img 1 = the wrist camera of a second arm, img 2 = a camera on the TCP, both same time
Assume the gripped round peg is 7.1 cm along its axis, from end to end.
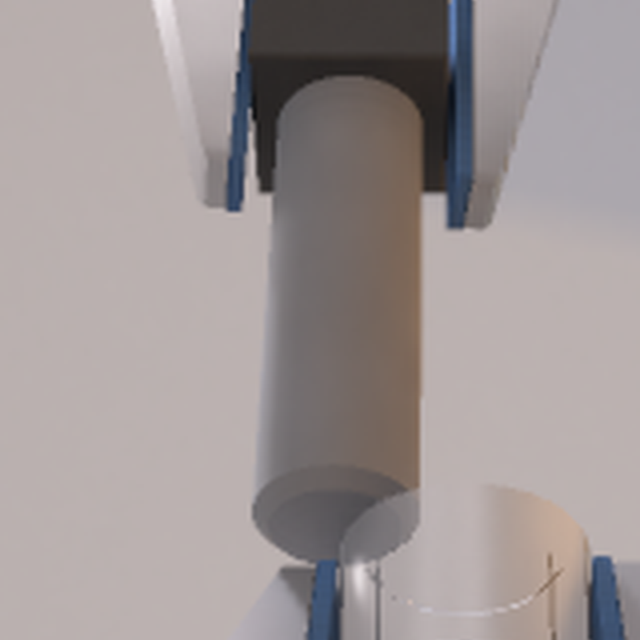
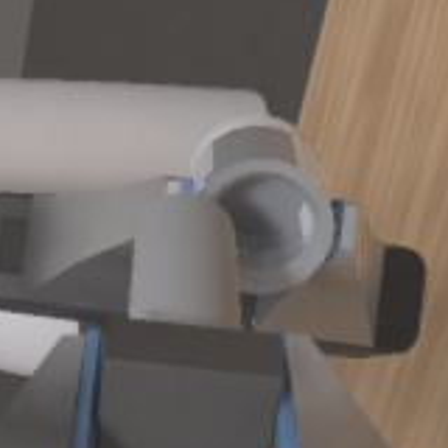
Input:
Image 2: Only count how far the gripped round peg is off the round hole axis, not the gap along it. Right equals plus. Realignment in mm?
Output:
13.2 mm
